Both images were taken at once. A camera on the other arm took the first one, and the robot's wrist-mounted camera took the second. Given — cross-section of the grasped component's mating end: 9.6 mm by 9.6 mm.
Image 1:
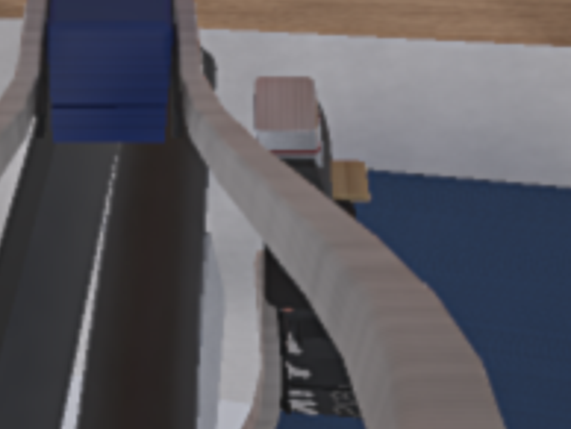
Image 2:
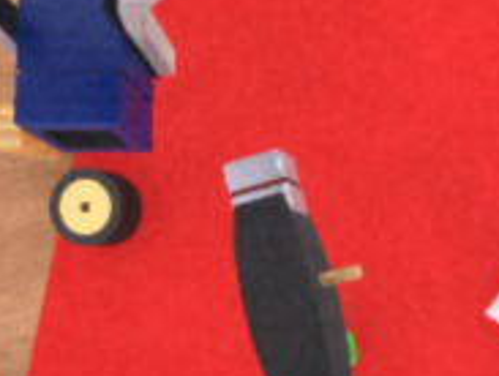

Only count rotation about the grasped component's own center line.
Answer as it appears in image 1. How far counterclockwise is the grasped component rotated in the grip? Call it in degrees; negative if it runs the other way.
-11
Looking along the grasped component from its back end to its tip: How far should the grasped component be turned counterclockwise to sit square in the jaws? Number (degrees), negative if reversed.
-11
